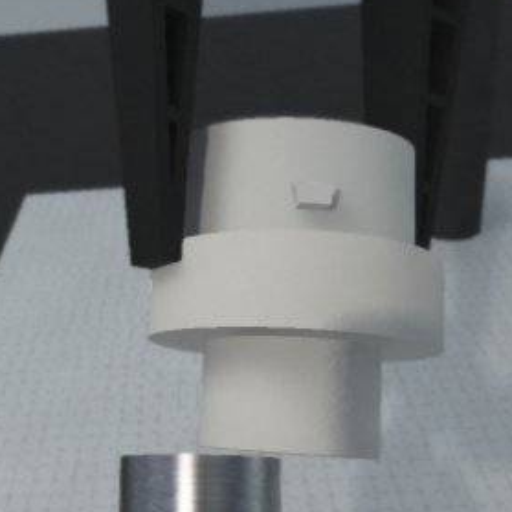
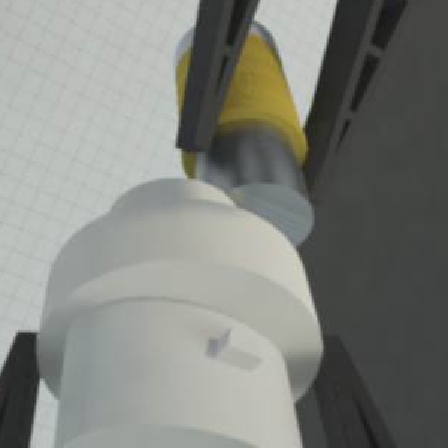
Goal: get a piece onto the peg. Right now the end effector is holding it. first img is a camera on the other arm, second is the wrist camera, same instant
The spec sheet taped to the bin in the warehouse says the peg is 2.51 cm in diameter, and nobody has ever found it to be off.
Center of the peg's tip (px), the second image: (256, 224)
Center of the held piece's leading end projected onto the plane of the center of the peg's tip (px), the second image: (172, 226)
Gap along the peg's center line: 1.4 mm
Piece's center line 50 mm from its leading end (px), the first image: (297, 172)
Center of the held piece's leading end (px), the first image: (287, 453)
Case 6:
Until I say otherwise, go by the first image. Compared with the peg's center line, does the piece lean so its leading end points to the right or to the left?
Left
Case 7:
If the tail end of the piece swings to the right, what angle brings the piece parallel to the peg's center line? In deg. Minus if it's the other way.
-3.1
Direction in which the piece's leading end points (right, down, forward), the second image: [0.00, -0.52, 0.85]
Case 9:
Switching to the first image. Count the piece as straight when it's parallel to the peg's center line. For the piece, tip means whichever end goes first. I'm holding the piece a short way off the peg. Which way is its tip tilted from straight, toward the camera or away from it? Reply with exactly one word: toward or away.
away
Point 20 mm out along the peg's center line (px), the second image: (270, 301)
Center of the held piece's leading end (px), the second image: (172, 230)
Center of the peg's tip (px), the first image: (199, 457)
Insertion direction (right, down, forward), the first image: [-0.01, 0.96, -0.26]
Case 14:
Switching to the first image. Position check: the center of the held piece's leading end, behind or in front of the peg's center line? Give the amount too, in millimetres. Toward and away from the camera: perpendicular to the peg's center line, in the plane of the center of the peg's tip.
Behind, 11.7 mm
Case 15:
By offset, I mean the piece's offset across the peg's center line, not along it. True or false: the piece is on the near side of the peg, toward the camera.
False
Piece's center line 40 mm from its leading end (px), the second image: (180, 400)
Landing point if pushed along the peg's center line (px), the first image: (288, 461)
